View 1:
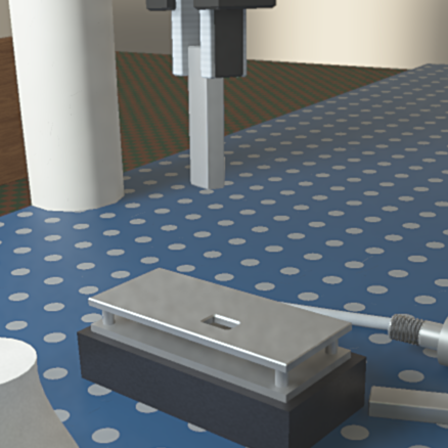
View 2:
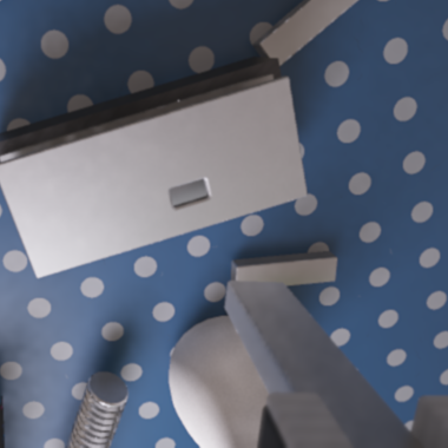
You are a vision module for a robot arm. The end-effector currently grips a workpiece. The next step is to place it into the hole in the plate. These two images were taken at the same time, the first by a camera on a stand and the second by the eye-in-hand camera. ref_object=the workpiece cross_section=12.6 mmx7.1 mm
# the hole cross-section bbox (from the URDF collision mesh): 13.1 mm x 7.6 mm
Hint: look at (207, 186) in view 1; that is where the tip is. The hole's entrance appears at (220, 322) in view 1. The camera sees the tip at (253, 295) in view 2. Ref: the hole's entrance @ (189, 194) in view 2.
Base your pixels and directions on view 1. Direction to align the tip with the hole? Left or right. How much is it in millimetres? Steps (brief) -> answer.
Tip at (207, 186), hole at (220, 322)
Gap along the axis ≈ 54.8 mm
Pushed straight in, it lands at (212, 324)
Its miss has a component of 8.2 px left
Scale that way ≈ 2.6 px/mm
Offset = 8.2 / 2.6 = 3.2 mm
Final answer: Right, 3.2 mm
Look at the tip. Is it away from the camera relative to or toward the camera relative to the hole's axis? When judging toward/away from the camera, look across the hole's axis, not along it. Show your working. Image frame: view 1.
View 1: tip at (207, 186), hole at (220, 322)
View 2: tip at (253, 295), hole at (189, 194)
Let g be the gap along the axis, d the offset away from view 1's camera, and s the offset to the right in view 1
s ≈ -3.2 mm
In view 1 it looks 48.7 mm out along the axis: 0.91 g + 0.42 d = 48.7
In view 2 it looks 26.0 mm out along the axis: 0.42 g - 0.86 d - 0.3 s = 26.0
Solving: g = 54.6 mm, d = -2.4 mm
Final answer: Toward
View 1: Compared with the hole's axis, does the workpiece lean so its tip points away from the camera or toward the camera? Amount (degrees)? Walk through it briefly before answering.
If it were straight, the workpiece would be seen about 74° from end-on
It's seen about 79° from end-on
Its tail end leans 79 - 74 = 5° away from the camera, so its tip points toward the camera
Final answer: Toward, 5 degrees
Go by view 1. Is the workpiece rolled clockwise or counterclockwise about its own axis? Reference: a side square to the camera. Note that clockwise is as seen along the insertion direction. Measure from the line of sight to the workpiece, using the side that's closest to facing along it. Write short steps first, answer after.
Across its tip, its midline runs from (200, 187) to (214, 185)
Square to the camera, that would run from (199, 186) to (216, 186)
So it's rolled about 31° counterclockwise
Final answer: Counterclockwise
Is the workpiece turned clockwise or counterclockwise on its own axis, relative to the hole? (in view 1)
Clockwise
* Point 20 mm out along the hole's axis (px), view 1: (219, 273)
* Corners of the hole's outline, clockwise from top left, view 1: (201, 321), (213, 314), (240, 322), (227, 329)
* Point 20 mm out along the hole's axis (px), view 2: (207, 216)
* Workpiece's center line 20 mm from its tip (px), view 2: (294, 354)
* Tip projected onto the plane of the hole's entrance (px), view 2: (189, 204)
